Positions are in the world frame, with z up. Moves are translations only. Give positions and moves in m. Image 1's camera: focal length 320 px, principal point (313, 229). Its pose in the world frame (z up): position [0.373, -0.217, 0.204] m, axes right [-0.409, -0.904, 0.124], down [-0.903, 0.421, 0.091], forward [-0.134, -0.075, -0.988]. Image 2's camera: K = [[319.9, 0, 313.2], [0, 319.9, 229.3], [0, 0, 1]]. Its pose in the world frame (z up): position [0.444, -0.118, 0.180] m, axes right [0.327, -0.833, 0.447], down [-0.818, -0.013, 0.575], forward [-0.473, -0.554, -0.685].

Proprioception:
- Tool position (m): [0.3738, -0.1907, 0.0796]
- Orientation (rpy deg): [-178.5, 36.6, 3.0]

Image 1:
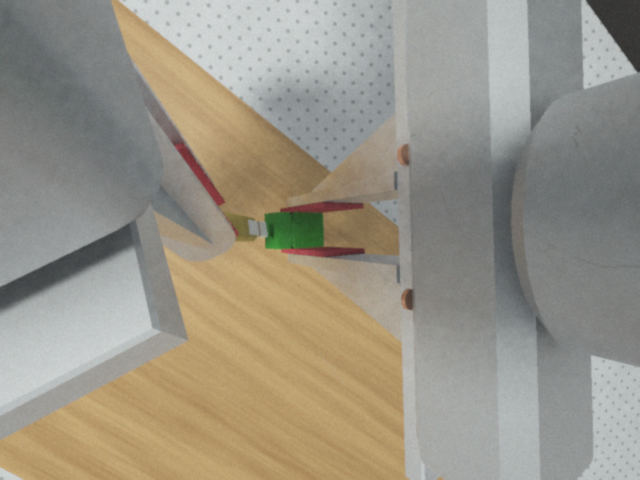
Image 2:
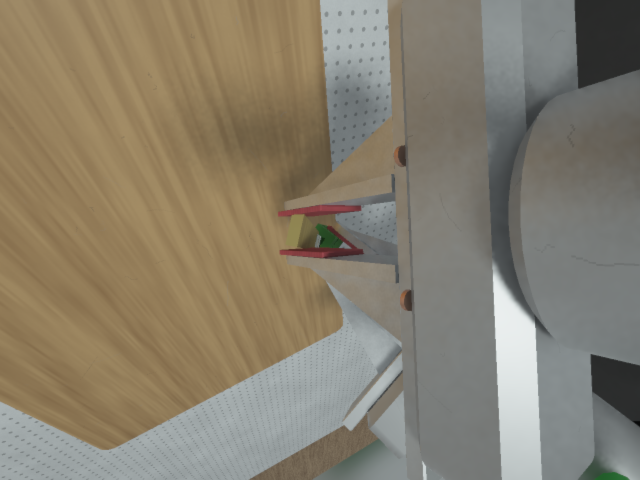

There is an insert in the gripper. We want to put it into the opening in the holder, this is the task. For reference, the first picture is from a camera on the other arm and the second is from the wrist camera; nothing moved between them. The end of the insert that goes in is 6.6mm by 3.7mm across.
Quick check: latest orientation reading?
[-178.5, 36.6, 3.0]
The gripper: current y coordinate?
-0.1907
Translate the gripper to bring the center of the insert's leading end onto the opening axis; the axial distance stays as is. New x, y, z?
[0.3738, -0.1907, 0.0796]
